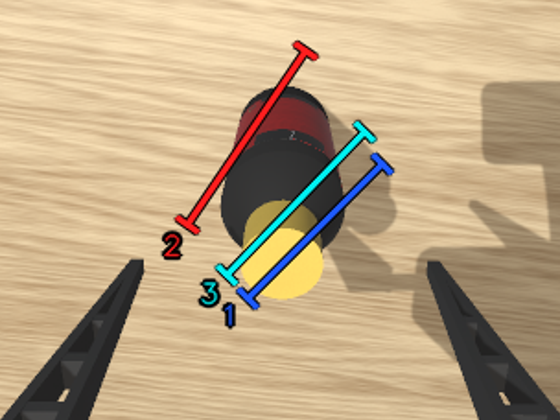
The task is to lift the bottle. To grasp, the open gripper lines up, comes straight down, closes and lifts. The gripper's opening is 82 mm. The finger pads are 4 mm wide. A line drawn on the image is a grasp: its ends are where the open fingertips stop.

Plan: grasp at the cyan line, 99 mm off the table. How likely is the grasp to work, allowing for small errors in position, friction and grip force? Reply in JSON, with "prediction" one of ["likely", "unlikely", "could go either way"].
{"prediction": "likely"}
